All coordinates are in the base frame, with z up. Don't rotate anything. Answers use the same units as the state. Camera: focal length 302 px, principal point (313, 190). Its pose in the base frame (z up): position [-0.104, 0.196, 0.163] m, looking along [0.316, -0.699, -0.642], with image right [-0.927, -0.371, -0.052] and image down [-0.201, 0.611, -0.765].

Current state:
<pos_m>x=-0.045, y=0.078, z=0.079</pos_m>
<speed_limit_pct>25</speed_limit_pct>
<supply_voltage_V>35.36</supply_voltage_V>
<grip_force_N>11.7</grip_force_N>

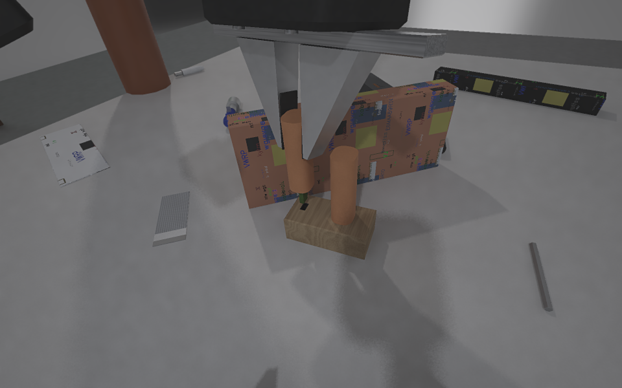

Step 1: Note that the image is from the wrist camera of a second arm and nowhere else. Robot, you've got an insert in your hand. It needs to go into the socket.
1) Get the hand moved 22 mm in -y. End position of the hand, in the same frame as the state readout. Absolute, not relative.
x=-0.045, y=0.056, z=0.079
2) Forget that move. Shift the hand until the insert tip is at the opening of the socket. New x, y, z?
x=-0.045, y=0.078, z=0.074
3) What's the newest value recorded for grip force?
11.7 N
